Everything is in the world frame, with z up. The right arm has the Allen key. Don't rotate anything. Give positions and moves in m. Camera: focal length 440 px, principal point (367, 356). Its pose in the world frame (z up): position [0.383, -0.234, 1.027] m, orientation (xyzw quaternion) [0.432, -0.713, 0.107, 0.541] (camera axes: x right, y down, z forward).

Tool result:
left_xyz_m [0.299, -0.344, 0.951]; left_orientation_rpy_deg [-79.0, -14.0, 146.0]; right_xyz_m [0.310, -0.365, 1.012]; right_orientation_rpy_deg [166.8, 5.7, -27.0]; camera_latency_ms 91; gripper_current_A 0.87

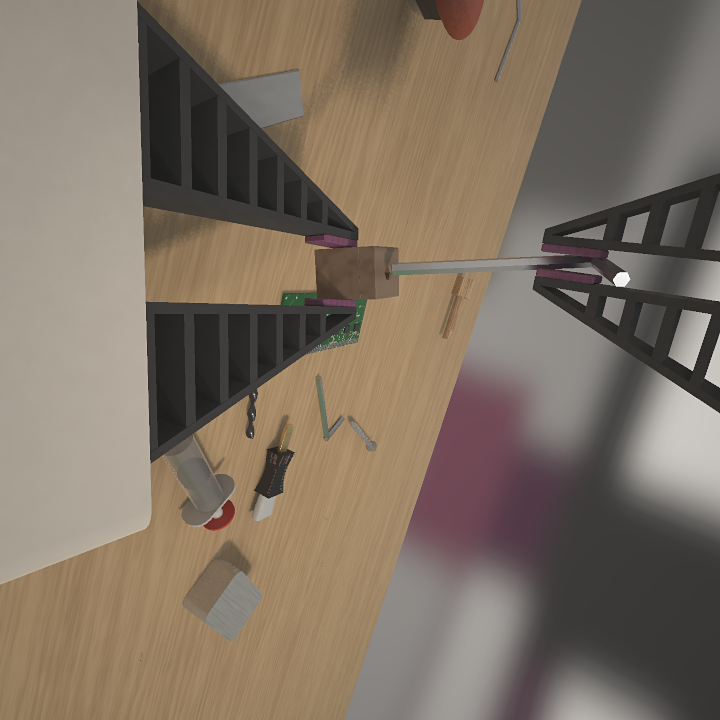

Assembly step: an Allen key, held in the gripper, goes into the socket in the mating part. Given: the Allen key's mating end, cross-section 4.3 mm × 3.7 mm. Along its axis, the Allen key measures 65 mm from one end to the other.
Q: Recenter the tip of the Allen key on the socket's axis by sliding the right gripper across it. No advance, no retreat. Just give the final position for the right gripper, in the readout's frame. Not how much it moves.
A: [0.308, -0.367, 1.012]
